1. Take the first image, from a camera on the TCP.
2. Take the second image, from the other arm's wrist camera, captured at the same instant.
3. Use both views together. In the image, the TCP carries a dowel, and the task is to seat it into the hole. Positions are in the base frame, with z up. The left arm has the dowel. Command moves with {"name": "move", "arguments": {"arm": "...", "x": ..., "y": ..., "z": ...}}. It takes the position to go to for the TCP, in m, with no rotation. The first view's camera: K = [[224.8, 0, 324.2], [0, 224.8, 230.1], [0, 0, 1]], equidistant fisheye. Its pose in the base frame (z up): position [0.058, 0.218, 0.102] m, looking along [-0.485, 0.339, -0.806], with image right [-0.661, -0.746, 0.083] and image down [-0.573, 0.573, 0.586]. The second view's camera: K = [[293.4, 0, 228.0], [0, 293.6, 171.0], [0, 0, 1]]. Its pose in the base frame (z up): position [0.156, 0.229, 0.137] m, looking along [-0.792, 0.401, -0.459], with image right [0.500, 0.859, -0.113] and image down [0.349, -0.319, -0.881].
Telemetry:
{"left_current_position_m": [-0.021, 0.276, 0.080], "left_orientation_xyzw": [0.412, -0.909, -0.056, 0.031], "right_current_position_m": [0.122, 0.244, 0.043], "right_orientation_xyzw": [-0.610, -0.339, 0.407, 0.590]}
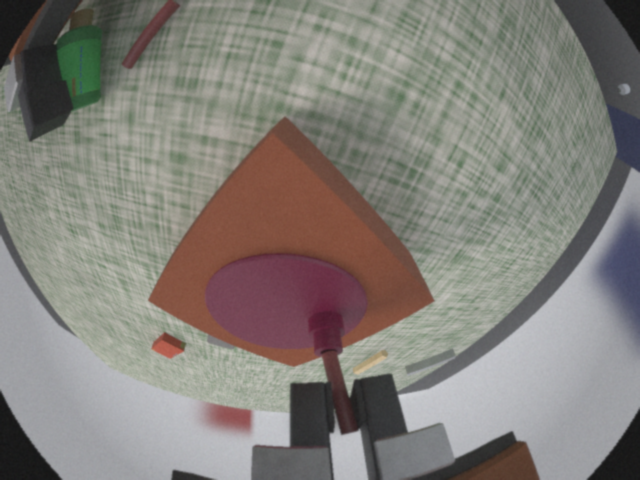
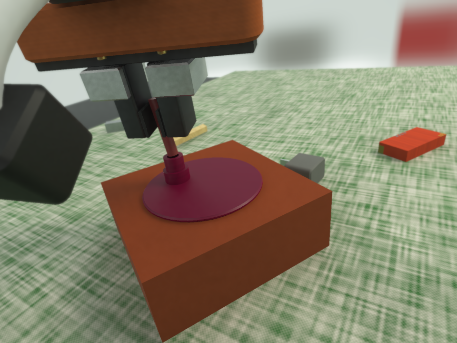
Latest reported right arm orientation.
[-0.610, -0.339, 0.407, 0.590]
